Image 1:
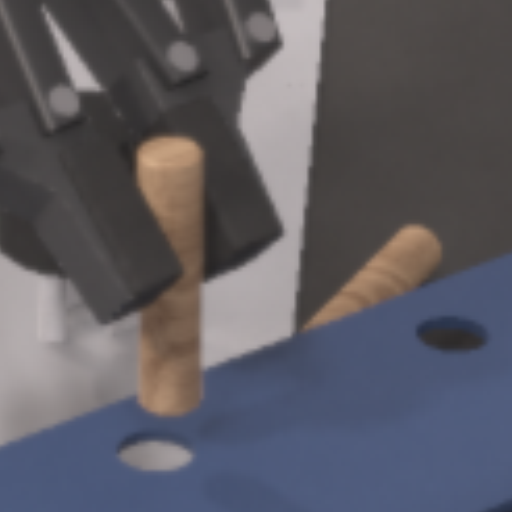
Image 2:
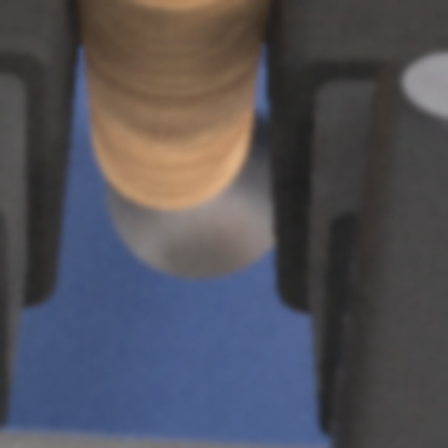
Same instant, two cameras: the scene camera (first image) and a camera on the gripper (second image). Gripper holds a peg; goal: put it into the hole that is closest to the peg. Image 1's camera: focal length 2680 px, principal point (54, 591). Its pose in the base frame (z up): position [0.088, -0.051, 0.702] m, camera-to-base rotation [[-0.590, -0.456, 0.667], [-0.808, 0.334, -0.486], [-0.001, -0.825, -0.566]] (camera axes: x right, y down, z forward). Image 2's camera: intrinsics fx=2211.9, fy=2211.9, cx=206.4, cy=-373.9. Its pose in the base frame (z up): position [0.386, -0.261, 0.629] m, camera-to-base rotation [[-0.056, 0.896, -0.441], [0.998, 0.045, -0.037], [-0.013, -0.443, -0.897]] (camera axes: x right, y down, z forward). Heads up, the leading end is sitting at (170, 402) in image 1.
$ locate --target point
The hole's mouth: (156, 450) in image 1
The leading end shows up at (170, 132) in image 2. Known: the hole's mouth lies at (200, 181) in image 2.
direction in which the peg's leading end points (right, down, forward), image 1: [0.03, 0.81, 0.58]
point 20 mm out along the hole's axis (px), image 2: (194, 100)
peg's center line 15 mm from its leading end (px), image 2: (171, 64)
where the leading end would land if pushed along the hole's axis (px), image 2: (174, 163)

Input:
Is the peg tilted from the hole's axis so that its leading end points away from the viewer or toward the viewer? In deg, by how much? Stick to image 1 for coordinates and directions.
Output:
1° away
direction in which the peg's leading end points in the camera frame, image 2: [-0.02, 0.44, 0.90]
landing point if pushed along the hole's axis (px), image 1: (169, 449)

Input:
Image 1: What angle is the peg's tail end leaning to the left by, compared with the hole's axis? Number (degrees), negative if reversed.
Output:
1
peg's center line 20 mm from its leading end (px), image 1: (169, 283)

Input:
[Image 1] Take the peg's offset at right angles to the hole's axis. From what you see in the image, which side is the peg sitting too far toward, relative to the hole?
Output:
The right

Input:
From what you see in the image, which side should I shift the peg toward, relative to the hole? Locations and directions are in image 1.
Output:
The left
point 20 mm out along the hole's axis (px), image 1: (158, 333)
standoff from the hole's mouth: 8 mm

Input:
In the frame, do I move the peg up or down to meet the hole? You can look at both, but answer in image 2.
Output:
down

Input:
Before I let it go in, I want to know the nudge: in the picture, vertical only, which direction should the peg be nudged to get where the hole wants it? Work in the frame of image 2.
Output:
Down
